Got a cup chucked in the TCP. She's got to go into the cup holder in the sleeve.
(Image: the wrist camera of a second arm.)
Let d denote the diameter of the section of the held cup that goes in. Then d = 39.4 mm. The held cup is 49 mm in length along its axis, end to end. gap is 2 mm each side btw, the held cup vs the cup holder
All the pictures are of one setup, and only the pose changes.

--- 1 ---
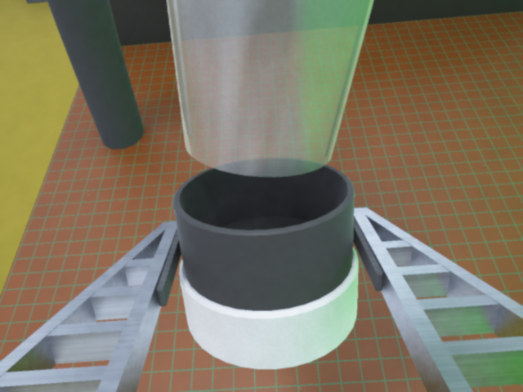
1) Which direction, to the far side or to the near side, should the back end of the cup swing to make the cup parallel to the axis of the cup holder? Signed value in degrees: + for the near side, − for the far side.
-3

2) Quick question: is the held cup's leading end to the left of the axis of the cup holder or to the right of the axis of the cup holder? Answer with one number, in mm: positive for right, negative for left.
-0.2

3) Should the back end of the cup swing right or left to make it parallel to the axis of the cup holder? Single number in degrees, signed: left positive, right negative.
+8

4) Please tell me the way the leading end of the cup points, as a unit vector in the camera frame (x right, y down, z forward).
[-0.07, 0.88, 0.47]

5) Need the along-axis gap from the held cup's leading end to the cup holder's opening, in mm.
8.6 mm

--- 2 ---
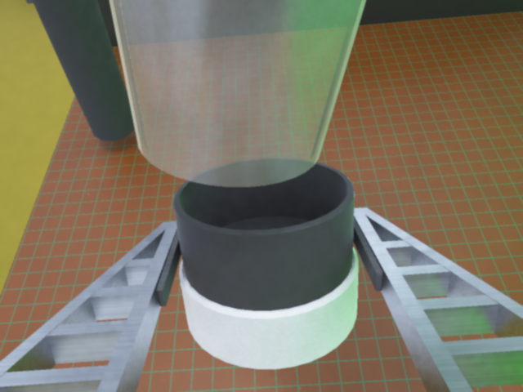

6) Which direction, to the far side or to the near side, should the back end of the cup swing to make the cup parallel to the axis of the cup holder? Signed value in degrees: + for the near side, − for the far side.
-9

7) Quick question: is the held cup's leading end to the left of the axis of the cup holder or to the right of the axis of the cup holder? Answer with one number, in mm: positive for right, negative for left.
-6.6

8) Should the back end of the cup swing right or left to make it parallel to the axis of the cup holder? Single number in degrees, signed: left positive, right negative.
+8

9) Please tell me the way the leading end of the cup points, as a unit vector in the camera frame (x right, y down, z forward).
[-0.08, 0.83, 0.55]

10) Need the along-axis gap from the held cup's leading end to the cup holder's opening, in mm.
17.7 mm

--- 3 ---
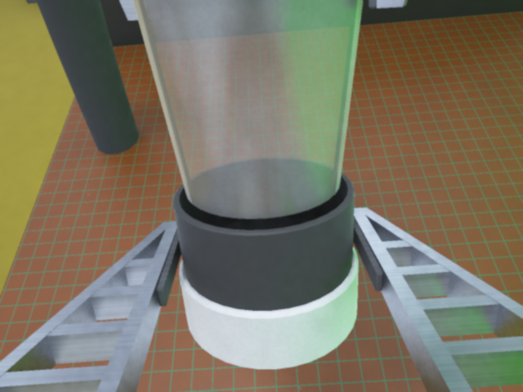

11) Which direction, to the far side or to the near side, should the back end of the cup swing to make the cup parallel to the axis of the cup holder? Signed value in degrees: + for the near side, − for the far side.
0

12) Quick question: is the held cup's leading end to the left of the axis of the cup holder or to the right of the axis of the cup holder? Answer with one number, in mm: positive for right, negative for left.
0.0

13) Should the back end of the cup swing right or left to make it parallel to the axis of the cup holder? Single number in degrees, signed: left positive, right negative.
0

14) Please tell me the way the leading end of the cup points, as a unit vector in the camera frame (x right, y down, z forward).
[0.07, 0.90, 0.42]

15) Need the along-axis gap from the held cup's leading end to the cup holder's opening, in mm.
1.7 mm

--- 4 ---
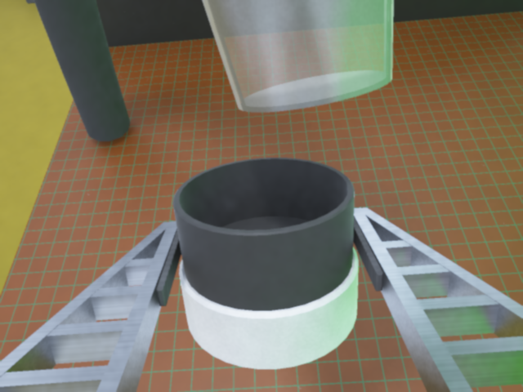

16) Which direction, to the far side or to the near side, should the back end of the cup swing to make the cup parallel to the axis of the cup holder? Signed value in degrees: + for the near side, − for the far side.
+3

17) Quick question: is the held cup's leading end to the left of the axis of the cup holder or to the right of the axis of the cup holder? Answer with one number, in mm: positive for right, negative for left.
+13.9

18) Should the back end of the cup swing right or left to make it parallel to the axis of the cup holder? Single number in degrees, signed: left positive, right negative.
-8

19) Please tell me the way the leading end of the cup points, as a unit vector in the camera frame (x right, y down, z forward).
[0.20, 0.91, 0.36]

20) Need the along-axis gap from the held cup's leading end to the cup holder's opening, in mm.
22.2 mm

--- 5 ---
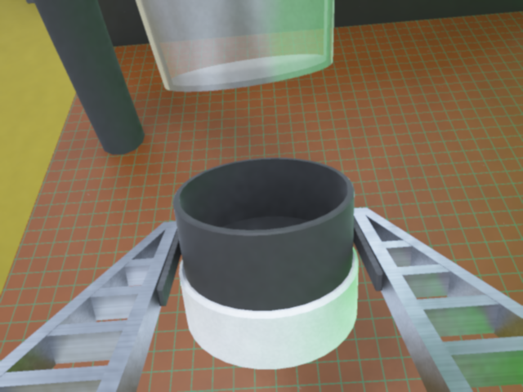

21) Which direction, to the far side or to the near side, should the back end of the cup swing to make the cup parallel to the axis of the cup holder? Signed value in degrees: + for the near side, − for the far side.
+2

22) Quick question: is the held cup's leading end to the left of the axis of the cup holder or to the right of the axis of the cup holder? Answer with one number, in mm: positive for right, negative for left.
-1.5

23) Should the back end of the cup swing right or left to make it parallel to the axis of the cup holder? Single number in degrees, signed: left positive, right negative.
-4

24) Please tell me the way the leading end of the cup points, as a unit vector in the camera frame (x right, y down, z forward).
[0.14, 0.91, 0.39]

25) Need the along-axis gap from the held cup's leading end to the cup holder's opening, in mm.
29.3 mm
